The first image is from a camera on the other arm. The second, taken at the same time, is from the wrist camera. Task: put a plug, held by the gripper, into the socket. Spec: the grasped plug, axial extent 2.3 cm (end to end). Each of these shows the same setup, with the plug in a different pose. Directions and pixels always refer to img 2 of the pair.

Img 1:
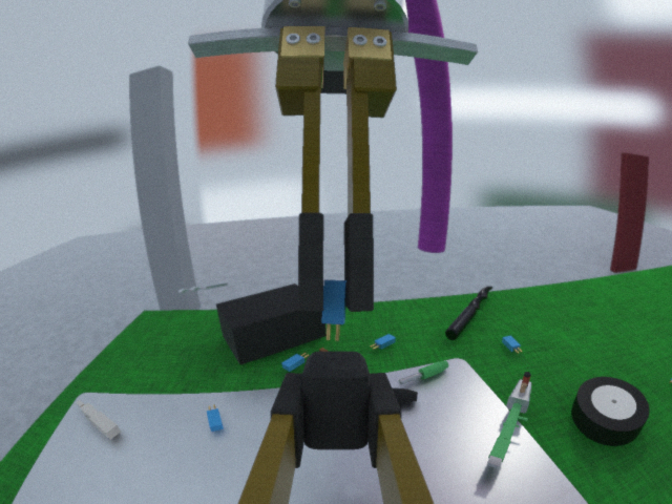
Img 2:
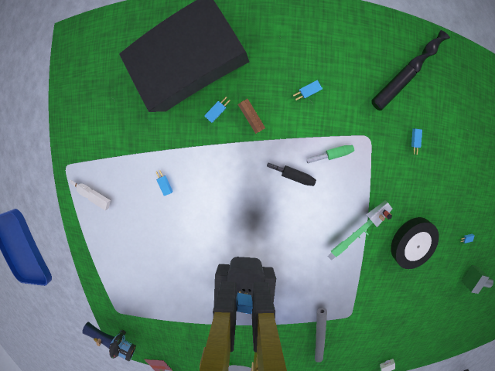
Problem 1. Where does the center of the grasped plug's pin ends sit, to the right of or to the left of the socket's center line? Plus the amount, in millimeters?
2.1 mm left
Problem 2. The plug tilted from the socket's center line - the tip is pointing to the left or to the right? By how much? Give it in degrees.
2.9 degrees left
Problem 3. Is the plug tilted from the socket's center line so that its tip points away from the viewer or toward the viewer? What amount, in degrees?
0.5 degrees away

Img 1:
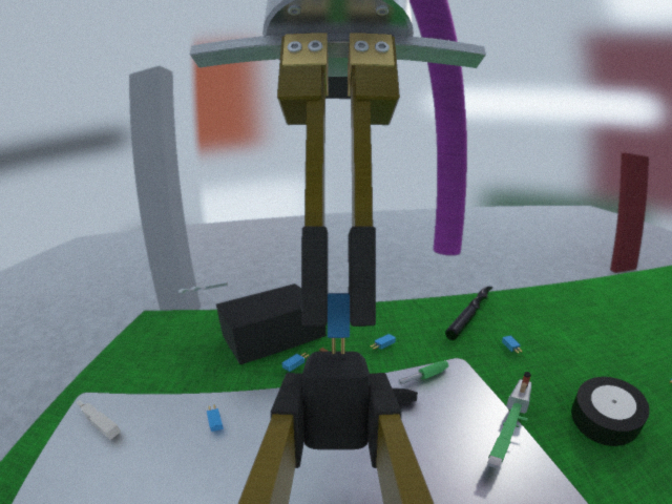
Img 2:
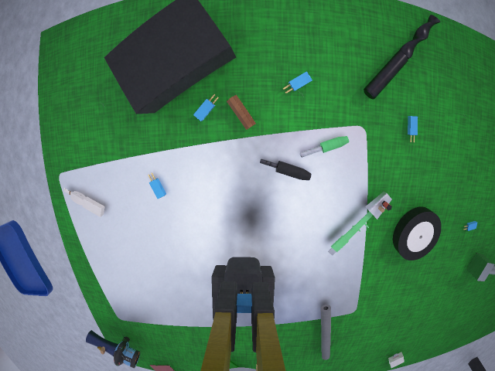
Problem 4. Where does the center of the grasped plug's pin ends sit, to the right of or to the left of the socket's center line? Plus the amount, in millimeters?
0.0 mm
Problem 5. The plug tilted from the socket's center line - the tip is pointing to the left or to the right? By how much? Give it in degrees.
0.0 degrees
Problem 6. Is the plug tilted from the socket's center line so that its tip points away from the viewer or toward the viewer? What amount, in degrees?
0.0 degrees

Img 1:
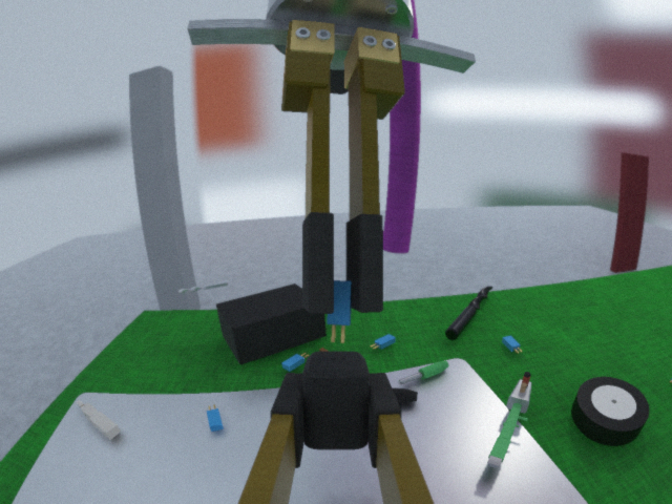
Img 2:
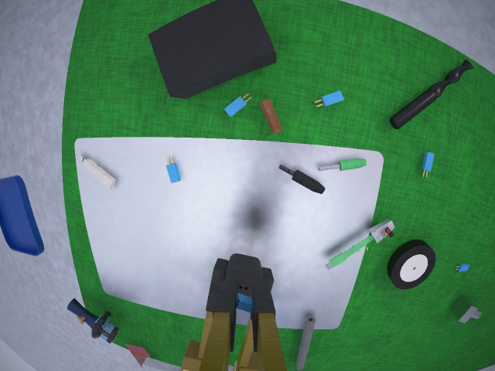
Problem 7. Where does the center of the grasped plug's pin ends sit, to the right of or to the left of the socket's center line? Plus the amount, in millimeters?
0.7 mm left
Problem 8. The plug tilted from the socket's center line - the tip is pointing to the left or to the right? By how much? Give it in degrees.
4.9 degrees left
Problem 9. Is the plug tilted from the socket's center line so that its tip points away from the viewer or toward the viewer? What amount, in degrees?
9.0 degrees away
